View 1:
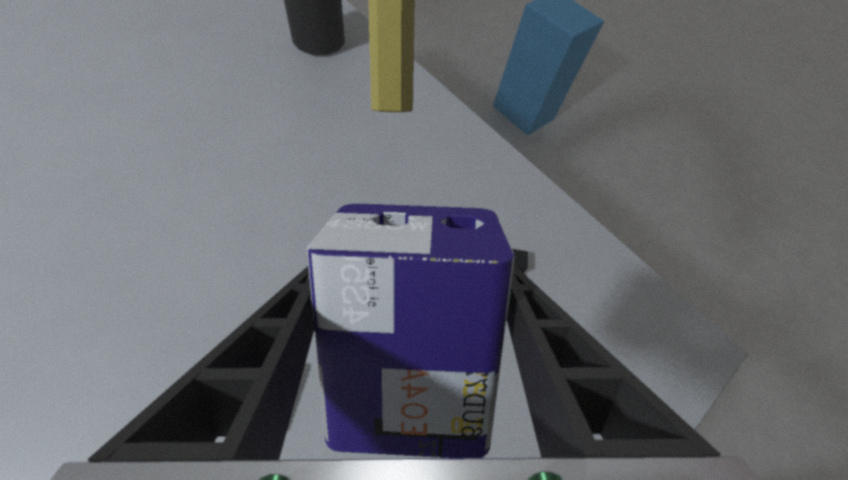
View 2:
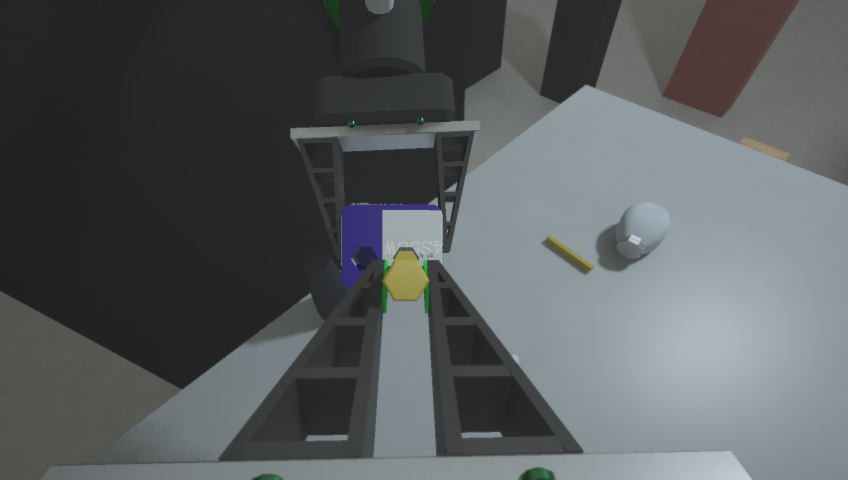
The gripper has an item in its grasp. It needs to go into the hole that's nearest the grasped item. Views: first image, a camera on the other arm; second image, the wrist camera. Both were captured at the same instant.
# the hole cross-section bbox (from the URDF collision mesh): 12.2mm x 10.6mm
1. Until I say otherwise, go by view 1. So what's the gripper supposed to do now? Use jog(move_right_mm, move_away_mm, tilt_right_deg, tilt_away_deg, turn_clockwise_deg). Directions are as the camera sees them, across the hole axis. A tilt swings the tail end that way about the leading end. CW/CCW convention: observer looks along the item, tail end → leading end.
jog(0.0, 0.0, 0, 0, 0)
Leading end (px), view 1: (392, 111)
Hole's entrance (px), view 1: (392, 218)
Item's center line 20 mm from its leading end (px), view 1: (391, 19)
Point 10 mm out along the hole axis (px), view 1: (392, 183)
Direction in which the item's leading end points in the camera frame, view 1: [-0.03, 0.93, 0.37]
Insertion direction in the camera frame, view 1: [-0.03, 0.93, 0.37]
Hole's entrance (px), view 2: (405, 258)
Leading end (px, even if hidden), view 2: (405, 262)
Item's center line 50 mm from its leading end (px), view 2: (405, 274)
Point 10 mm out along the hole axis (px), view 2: (405, 260)
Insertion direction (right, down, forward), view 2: [-0.05, 0.00, 1.00]
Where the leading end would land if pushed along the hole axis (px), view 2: (405, 258)
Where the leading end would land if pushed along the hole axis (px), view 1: (392, 218)
